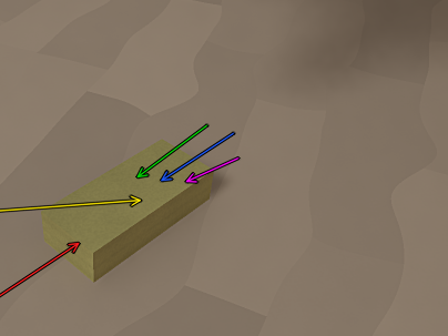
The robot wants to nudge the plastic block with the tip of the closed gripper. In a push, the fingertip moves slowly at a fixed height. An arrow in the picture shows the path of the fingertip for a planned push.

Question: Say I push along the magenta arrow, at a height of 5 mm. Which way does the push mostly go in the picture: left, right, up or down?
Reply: left

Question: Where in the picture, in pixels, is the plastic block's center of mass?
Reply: (130, 204)

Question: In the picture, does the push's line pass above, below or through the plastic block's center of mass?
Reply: Through it

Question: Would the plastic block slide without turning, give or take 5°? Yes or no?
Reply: Yes
